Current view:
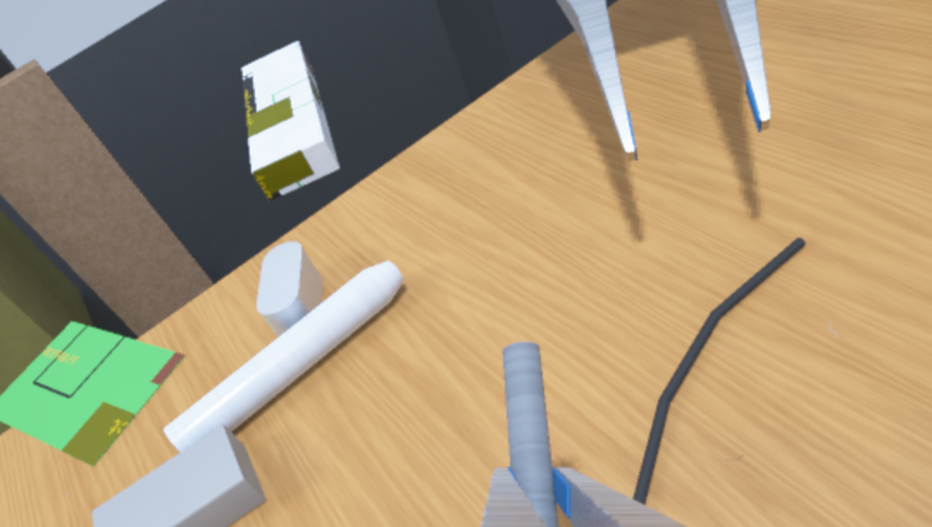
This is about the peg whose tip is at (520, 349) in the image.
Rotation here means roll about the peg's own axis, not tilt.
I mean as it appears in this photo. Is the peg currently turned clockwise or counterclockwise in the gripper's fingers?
Counterclockwise
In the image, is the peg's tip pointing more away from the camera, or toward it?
Away
